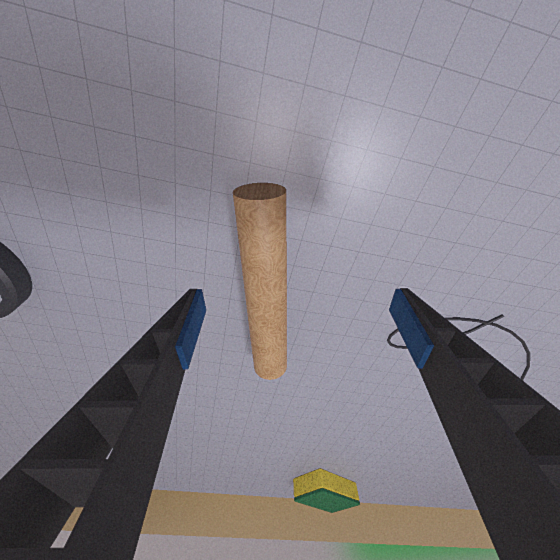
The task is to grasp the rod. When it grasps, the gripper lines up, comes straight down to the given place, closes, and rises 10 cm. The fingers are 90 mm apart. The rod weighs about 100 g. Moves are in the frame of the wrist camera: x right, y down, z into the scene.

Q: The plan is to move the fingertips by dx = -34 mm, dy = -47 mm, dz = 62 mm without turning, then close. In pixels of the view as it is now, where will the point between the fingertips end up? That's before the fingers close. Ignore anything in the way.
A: [244, 226]

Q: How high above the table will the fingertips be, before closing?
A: 14 mm

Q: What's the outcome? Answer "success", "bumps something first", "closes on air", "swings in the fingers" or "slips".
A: success

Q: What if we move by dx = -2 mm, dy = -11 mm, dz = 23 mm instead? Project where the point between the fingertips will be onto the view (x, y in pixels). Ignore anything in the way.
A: [292, 276]

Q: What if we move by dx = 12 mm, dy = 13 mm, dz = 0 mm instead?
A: [322, 325]
